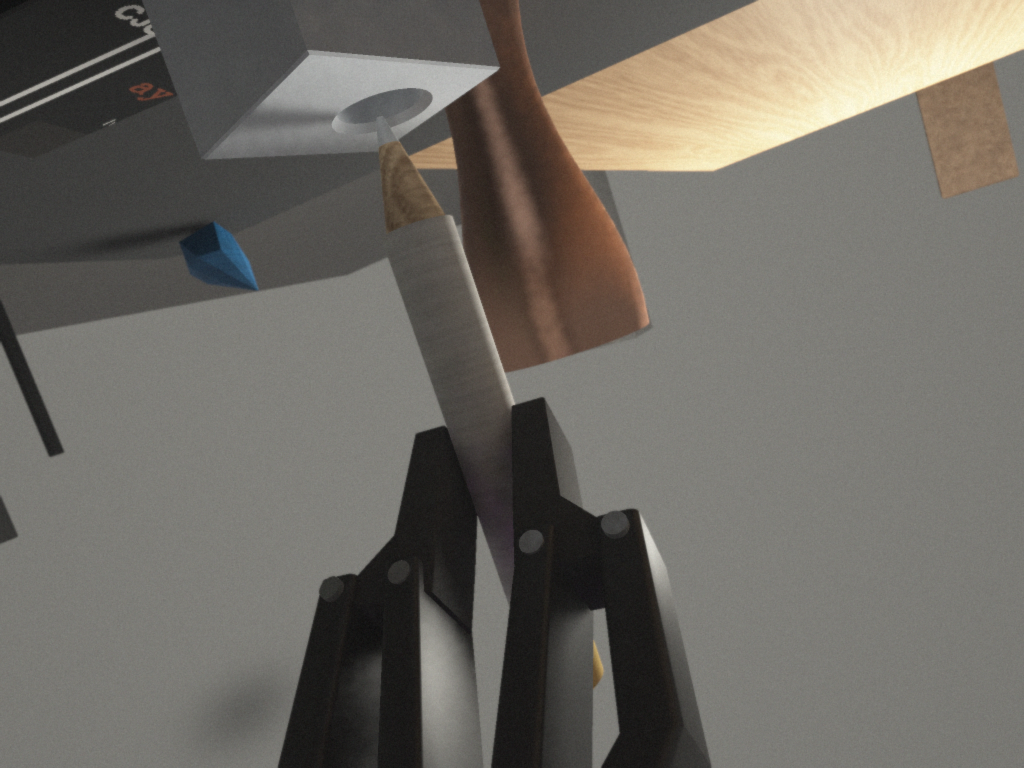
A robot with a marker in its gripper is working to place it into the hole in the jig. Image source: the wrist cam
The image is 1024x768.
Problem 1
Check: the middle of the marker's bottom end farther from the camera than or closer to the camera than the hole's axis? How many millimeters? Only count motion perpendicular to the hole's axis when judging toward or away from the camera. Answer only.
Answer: Farther, 2.0 mm

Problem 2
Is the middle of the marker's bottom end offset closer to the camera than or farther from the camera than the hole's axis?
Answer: Farther

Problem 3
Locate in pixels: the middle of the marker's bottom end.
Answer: [379, 117]

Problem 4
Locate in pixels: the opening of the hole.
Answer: [382, 112]

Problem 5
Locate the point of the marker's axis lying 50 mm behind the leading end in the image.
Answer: [454, 337]

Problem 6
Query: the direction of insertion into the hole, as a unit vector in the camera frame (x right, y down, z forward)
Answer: [-0.31, -0.94, -0.11]

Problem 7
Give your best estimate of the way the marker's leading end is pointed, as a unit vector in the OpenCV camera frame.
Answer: [-0.31, -0.94, -0.11]

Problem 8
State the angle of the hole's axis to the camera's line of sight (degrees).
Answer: 72 degrees

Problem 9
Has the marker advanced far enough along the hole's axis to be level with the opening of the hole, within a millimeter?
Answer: Yes

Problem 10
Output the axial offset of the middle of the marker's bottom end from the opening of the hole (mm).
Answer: 0.2 mm

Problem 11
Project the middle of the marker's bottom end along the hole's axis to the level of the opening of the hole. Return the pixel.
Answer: [379, 117]

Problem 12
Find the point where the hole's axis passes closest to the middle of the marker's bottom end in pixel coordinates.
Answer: [383, 113]
